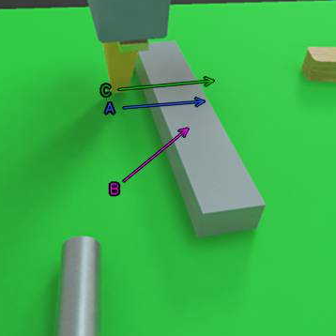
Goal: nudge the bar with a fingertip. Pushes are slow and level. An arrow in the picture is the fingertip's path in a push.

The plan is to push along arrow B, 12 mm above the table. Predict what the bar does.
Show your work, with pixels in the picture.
The push goes from (123, 181) to (187, 128).
In the picture, it goes mostly right.
The center of mass is at (183, 118).
The push's line passes below the center of mass.
Pushing right, below the center of mass, turns it counterclockwise.
Answer: It slides, and turns counterclockwise by about 10° (seen from above).
